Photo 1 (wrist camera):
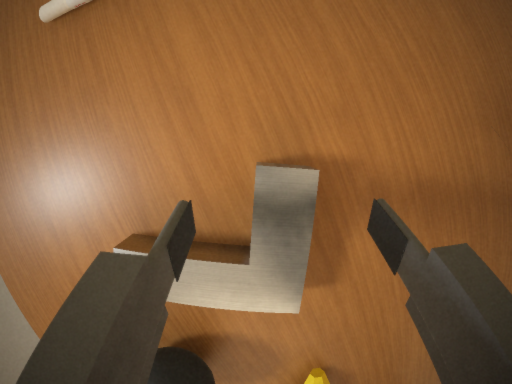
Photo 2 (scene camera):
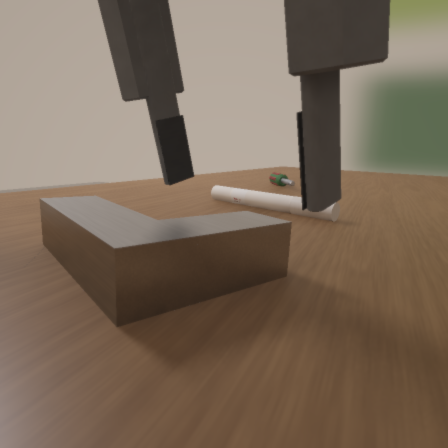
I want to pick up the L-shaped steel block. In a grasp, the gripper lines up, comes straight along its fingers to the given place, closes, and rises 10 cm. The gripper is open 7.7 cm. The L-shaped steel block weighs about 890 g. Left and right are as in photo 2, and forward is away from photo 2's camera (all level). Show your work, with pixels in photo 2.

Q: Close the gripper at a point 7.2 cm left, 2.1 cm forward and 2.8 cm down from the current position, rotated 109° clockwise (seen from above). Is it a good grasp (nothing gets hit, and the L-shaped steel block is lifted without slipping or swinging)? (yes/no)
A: Open fingertips: (0, 238) and (165, 229)
Their height above the table: 1.1 cm
Way in: clear.
The fingers overlap it by 1.7 cm from their tips.
Width at the pads: 3.3 cm
Once gripped, the pads press on it about 10° from head-on.
Weight: about 890 g
Center of mass: (141, 243)
That's more twist than the pads can resist.
Answer: no
